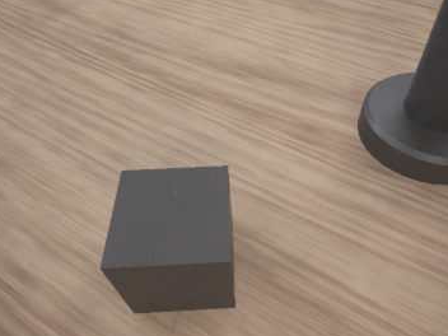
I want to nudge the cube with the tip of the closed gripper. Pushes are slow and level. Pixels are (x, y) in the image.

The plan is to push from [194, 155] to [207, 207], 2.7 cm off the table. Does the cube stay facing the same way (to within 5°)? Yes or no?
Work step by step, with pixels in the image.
In the image, it goes mostly down.
The center of mass is at [180, 241].
The push's line passes right of the center of mass.
Pushing down, right of the center of mass, turns it clockwise.
Answer: No
